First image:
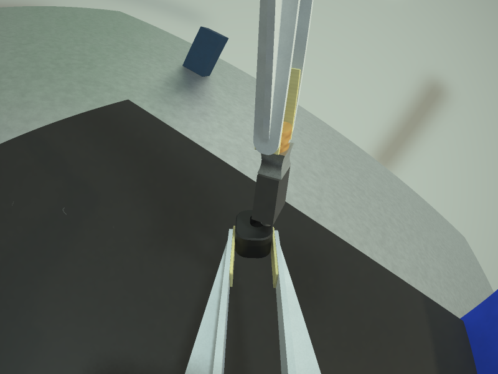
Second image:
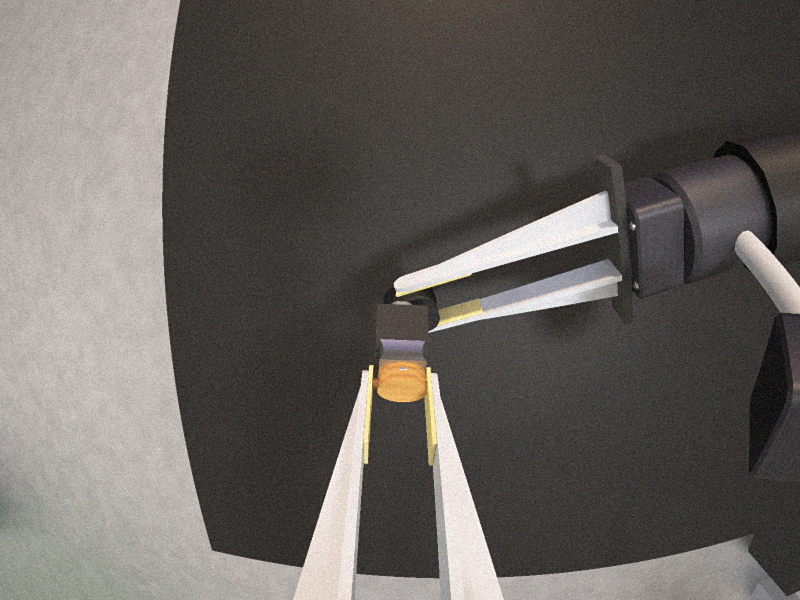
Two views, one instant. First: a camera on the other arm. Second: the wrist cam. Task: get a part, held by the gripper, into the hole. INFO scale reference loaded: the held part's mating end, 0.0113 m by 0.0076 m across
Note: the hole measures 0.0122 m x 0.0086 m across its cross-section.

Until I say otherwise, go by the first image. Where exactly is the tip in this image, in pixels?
[267, 220]

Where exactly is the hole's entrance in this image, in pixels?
[257, 220]

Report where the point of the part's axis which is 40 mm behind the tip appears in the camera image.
[275, 161]

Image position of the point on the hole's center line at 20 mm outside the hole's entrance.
[259, 193]

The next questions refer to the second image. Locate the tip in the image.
[401, 307]

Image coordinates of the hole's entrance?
[405, 317]

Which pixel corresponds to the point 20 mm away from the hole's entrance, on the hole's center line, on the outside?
[407, 342]

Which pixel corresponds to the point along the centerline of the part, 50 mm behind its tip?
[402, 375]

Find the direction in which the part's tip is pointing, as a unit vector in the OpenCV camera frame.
[0.00, -0.51, 0.86]

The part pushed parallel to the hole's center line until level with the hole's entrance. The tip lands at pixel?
[401, 307]

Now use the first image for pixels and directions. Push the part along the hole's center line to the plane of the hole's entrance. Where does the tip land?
[267, 221]

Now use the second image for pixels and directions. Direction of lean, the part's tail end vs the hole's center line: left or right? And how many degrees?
Left, 1.2°

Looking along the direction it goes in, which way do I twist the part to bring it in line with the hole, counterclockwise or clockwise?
Twist it 22.7° counterclockwise.

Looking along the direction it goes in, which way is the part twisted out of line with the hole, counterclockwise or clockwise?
It's twisted 22.7° clockwise out of line.

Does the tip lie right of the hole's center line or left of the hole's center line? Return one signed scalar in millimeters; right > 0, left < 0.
-1.8

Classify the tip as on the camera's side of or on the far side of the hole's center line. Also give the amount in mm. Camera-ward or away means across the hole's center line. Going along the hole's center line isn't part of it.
Camera's side, 6.2 mm

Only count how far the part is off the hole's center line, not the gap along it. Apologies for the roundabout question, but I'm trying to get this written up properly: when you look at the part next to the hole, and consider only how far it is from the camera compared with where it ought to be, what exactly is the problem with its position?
It's too close to the camera
